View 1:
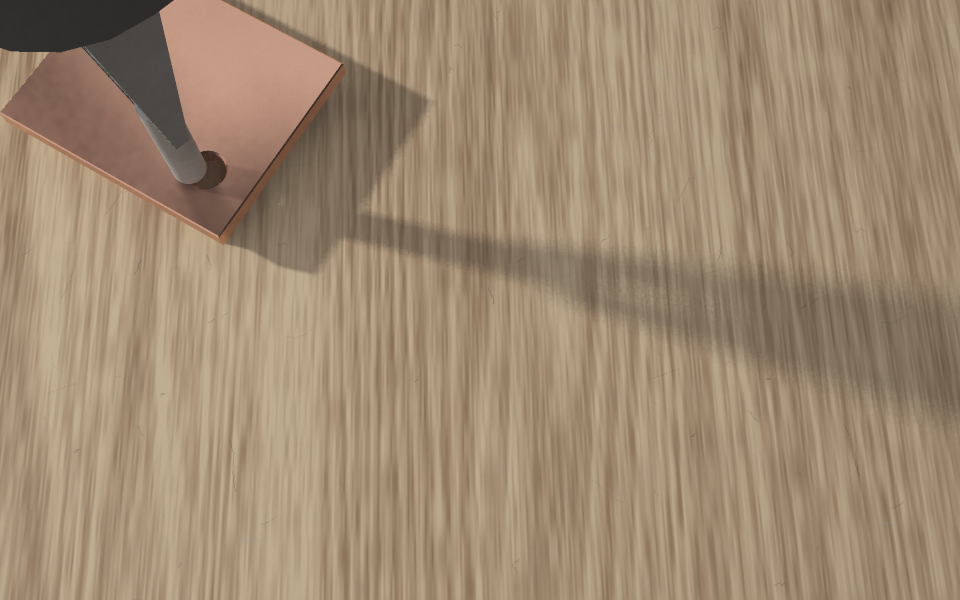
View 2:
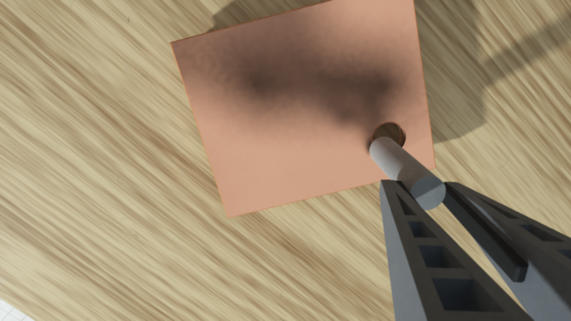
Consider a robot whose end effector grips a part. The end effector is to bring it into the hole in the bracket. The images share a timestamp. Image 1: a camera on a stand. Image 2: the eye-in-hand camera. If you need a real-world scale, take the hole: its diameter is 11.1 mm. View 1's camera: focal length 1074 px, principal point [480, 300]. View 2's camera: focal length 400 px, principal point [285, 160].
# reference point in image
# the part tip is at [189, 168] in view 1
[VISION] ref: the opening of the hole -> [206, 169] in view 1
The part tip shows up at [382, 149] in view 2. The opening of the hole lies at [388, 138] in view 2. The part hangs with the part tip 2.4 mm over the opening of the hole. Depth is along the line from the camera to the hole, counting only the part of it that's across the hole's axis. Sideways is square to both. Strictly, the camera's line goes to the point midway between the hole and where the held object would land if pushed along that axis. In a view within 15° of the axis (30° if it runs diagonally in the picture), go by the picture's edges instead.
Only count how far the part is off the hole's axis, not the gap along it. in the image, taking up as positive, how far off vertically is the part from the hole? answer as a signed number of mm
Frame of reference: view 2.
-3 mm

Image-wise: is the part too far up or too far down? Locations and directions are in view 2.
Too far down

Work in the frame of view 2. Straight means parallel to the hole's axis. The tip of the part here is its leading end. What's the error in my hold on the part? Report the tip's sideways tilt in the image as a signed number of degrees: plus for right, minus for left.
-2°

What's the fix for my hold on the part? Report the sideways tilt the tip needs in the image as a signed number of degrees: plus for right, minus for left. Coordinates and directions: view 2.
2°

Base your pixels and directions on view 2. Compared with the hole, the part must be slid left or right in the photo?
Right

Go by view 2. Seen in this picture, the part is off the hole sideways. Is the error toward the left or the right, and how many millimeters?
Toward the left, 2 mm
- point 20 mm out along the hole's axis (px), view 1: [188, 137]
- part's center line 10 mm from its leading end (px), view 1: [181, 153]
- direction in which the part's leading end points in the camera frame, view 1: [-0.03, 0.30, 0.95]
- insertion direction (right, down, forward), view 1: [0.00, 0.32, 0.95]
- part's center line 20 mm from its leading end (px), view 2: [402, 169]
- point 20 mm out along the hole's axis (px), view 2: [406, 156]
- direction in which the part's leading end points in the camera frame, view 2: [-0.07, -0.32, 0.95]
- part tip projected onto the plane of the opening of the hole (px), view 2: [381, 147]
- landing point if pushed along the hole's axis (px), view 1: [191, 172]
